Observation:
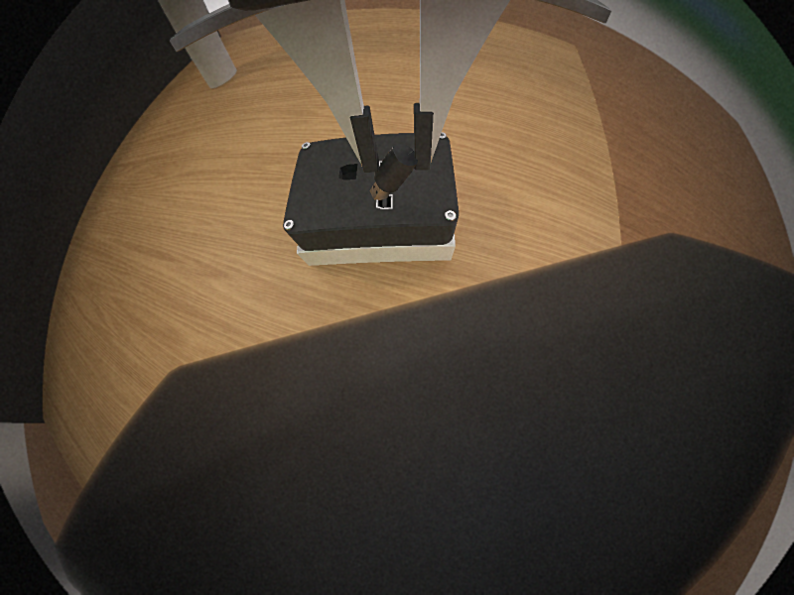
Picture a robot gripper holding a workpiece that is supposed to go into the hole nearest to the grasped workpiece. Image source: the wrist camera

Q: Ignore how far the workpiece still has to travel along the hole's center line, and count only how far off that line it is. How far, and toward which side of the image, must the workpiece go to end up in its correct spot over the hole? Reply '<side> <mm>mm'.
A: right 2.9mm

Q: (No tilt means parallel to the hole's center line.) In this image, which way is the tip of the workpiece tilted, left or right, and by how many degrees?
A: Left, 27 degrees

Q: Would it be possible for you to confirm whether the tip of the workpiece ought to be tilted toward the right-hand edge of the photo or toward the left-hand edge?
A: It ought to be tilted toward the right-hand edge.

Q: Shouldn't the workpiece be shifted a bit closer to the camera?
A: No

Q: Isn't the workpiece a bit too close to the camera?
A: Yes

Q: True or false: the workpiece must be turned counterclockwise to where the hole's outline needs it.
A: False
